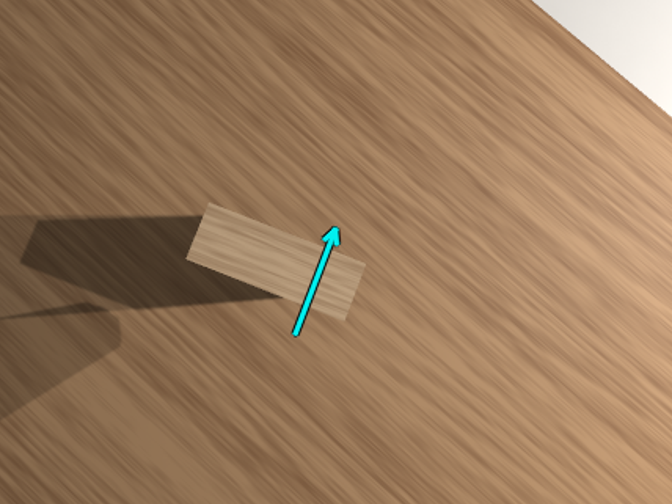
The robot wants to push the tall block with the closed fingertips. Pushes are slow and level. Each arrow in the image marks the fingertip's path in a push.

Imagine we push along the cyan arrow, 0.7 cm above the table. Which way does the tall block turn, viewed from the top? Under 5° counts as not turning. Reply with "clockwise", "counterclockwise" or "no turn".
counterclockwise
